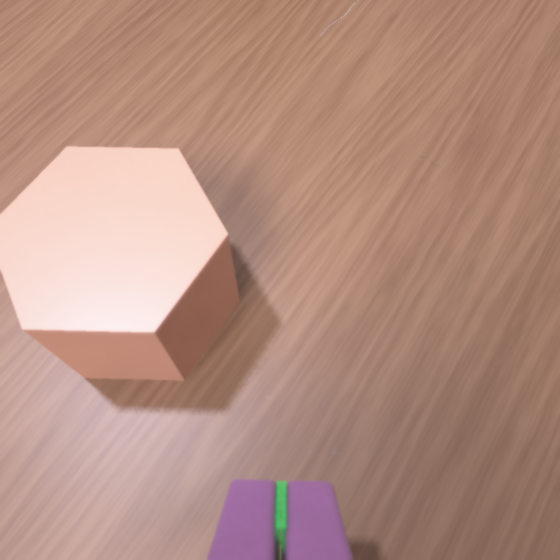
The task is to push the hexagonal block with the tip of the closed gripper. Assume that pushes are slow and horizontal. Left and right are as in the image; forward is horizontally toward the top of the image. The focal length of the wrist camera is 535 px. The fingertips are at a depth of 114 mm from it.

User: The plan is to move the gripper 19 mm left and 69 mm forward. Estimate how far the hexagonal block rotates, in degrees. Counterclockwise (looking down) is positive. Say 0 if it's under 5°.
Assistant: 27
